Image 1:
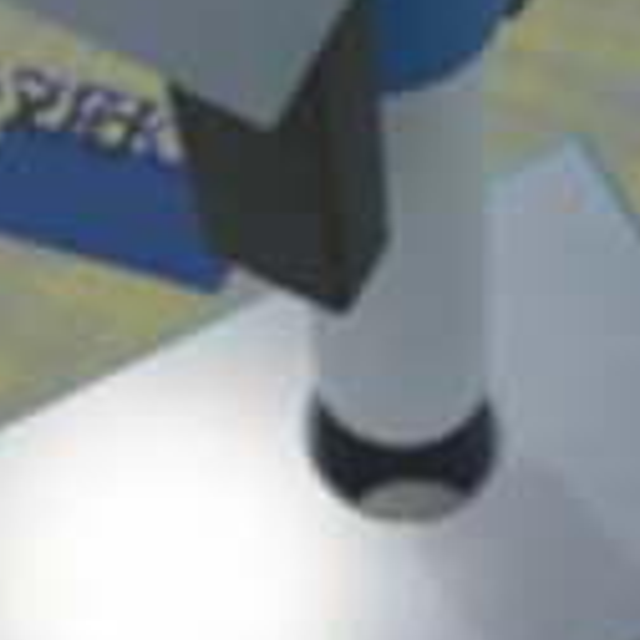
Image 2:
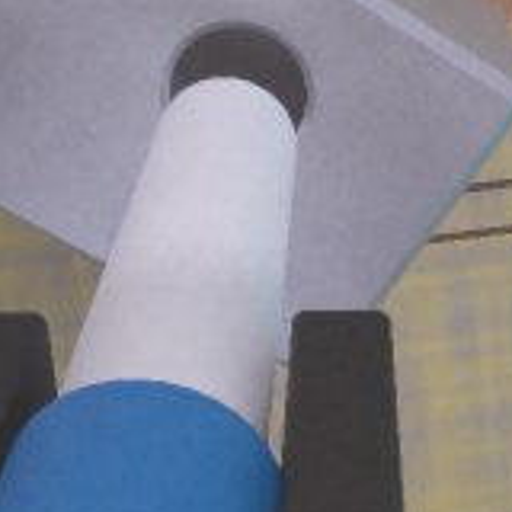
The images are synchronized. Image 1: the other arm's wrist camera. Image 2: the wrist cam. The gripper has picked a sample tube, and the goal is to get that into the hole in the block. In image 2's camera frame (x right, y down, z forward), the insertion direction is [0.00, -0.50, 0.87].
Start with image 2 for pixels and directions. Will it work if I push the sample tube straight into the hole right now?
Yes. It's lined up and straight, so guide it straight in.
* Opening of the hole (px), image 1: [405, 428]
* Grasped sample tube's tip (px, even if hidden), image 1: [402, 367]
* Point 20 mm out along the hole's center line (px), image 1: [397, 321]
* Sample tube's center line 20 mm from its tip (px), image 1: [392, 247]
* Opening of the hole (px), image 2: [237, 97]
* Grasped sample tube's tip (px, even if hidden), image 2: [228, 141]
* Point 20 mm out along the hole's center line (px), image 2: [220, 173]
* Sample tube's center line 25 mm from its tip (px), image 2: [200, 260]
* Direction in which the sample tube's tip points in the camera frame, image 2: [0.01, -0.50, 0.87]
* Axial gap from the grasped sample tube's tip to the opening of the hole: 12.0 mm
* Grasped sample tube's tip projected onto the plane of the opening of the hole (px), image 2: [237, 98]
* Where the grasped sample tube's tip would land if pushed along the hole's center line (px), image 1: [406, 428]
